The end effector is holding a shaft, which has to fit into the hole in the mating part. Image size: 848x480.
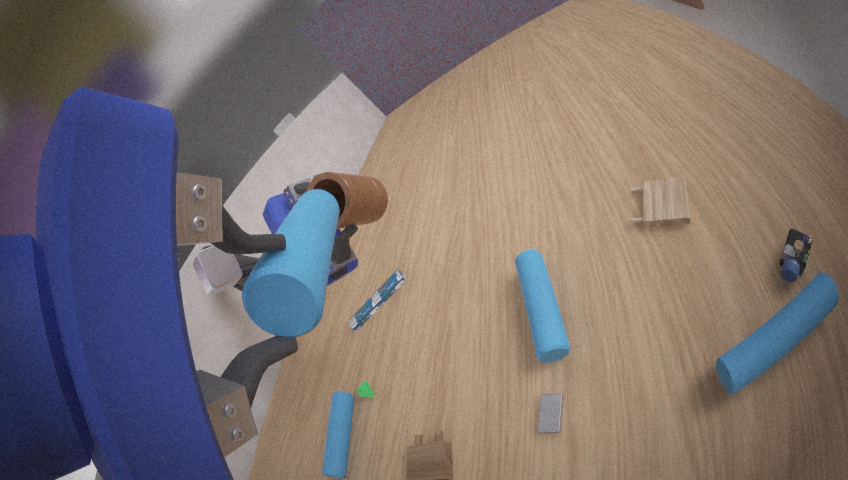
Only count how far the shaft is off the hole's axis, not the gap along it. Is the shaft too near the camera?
Yes

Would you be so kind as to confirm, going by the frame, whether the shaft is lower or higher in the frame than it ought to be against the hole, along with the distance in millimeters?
Lower, 6.3 mm

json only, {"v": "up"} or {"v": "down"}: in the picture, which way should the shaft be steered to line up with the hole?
{"v": "up"}

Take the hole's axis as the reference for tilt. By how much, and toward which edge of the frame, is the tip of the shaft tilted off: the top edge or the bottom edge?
15° toward the top edge

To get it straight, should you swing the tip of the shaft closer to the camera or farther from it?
closer
